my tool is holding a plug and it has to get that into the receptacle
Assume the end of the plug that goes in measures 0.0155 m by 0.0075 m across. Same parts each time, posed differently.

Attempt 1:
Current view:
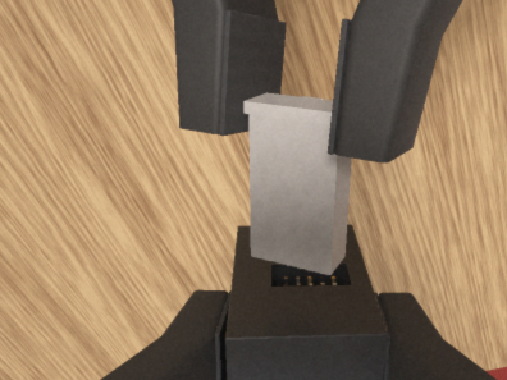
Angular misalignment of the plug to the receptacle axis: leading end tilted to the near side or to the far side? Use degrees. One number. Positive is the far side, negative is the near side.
-2.1
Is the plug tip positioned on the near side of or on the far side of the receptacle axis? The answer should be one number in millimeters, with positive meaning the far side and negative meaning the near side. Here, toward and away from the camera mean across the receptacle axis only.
-9.5
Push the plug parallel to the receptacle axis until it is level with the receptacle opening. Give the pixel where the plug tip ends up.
(297, 301)
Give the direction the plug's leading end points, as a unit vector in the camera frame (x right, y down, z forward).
[-0.04, 0.92, 0.38]

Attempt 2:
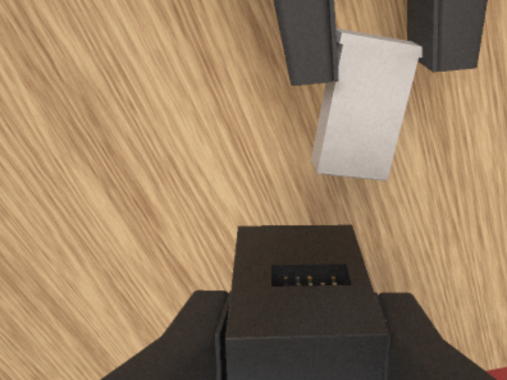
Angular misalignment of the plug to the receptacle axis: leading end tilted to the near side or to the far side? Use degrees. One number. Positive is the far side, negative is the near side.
-2.0
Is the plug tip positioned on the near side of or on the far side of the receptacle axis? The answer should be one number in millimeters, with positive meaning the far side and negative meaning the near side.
14.2
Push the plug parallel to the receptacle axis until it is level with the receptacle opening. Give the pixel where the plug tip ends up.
(343, 243)
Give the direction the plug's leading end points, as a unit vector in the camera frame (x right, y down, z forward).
[-0.18, 0.91, 0.38]

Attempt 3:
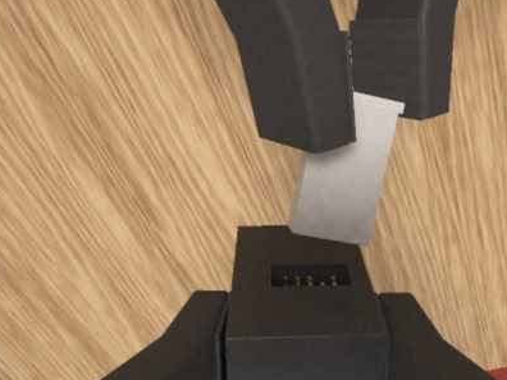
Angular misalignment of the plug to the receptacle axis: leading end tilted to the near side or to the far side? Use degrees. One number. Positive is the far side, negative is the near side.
-18.3
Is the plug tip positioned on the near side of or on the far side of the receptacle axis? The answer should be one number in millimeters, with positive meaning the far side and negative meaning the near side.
0.4
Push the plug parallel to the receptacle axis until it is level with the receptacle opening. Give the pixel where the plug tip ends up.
(325, 274)
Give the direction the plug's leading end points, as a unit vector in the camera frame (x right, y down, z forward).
[-0.20, 0.97, 0.11]

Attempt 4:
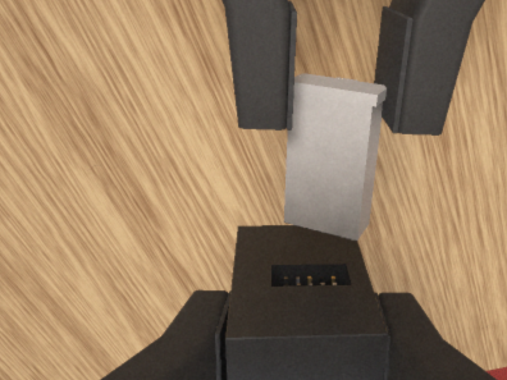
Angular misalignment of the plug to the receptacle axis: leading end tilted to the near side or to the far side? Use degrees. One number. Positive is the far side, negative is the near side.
0.6
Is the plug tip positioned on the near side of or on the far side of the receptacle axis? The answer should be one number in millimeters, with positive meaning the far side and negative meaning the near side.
1.7
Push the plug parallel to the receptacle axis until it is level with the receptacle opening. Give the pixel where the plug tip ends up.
(324, 270)
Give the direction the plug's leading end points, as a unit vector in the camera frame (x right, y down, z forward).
[-0.06, 0.90, 0.42]

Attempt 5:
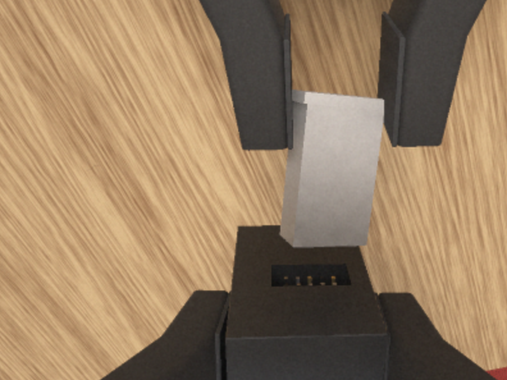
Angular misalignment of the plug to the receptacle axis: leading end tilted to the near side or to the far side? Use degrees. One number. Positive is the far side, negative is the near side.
-11.7
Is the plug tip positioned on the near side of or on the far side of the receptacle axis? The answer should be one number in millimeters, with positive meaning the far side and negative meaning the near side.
-1.6
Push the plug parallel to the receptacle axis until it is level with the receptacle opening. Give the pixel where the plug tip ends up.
(321, 279)
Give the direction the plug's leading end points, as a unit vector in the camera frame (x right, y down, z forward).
[-0.11, 0.97, 0.22]

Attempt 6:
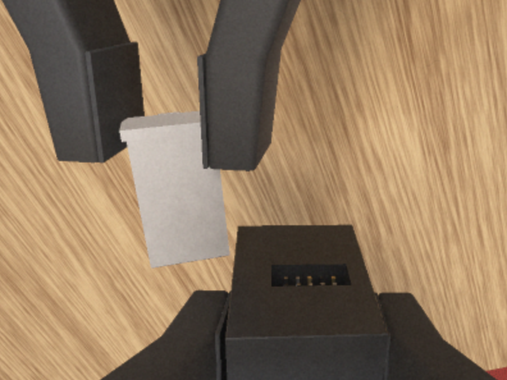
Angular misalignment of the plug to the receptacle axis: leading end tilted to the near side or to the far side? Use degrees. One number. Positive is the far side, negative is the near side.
0.1
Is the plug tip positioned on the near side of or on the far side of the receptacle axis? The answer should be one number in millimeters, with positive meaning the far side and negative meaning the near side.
4.4
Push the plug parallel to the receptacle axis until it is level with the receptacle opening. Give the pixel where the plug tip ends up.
(191, 267)
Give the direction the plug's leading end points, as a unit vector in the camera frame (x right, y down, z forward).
[0.03, 0.91, 0.42]

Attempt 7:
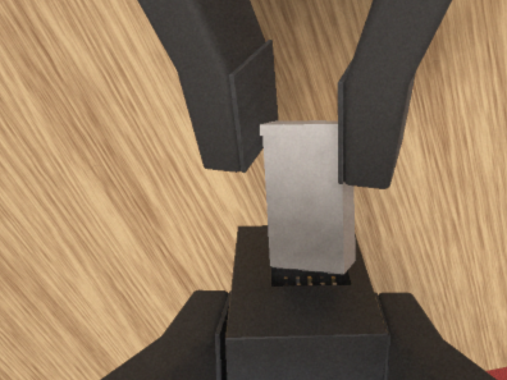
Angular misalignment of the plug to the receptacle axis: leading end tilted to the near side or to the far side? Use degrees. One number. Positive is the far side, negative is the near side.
-11.7
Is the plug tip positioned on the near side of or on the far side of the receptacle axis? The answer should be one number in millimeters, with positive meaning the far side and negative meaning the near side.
-1.7
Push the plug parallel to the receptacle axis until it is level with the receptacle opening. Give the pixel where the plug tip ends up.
(312, 279)
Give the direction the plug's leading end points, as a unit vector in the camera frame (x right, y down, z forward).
[0.04, 0.98, 0.22]

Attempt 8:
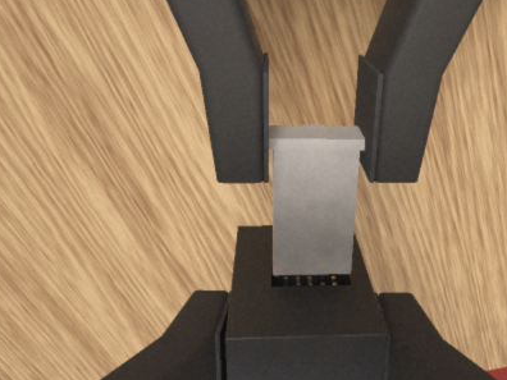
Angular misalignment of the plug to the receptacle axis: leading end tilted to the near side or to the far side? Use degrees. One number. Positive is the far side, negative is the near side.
0.0
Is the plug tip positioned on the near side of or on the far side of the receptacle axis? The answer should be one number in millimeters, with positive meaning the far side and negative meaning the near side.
0.0
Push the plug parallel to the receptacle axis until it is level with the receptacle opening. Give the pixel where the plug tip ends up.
(310, 274)
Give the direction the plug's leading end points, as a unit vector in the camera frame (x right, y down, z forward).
[-0.03, 0.91, 0.41]
